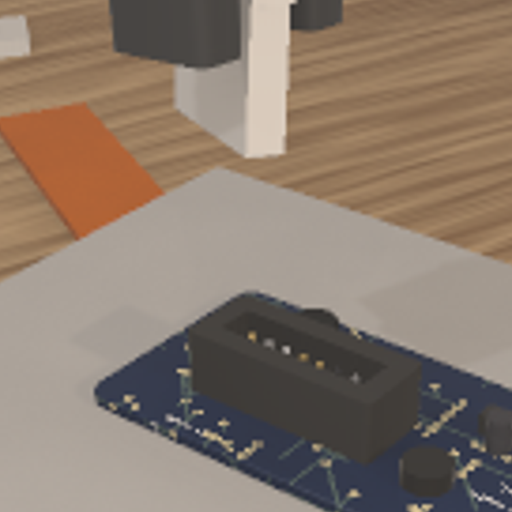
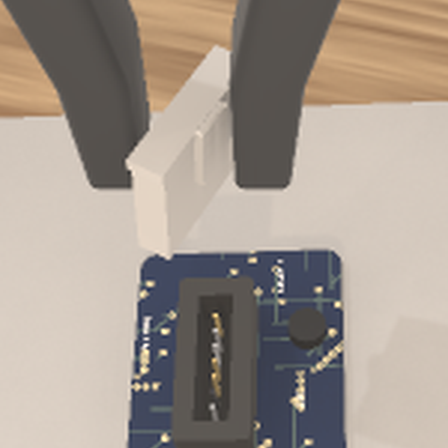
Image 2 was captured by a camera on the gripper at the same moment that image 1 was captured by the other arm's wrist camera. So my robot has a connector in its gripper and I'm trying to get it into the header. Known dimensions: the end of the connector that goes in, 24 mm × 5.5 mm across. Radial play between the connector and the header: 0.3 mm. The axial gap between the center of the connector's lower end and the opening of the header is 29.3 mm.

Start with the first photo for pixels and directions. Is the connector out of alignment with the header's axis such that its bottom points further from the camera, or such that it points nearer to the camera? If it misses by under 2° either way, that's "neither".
Nearer
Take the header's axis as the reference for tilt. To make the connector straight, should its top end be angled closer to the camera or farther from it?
It should be angled closer to the camera.
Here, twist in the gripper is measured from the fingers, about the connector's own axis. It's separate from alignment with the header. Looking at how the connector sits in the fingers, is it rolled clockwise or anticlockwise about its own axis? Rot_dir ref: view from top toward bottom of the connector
Clockwise
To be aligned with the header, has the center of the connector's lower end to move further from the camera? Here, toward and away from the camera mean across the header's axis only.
No
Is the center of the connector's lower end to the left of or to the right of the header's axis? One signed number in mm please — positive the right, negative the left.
-10
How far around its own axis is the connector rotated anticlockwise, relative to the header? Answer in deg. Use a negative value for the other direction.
-27
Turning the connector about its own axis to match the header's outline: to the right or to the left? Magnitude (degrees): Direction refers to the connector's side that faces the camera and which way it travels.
27° right
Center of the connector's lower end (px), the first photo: (226, 131)
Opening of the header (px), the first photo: (303, 346)
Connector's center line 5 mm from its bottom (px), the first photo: (227, 96)
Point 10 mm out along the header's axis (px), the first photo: (303, 283)
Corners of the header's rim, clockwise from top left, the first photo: (221, 327), (247, 310), (388, 365), (362, 384)
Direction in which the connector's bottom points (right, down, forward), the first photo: [-0.04, 0.87, 0.49]
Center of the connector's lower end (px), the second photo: (193, 199)
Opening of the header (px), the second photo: (213, 356)
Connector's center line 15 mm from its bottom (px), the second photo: (191, 139)
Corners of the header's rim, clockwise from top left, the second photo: (198, 295), (232, 294), (228, 420), (192, 420)
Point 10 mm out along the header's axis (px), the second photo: (206, 328)
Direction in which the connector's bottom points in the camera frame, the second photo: [-0.05, 0.64, 0.76]
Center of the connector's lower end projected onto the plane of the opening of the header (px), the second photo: (214, 292)
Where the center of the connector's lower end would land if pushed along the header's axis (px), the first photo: (230, 318)
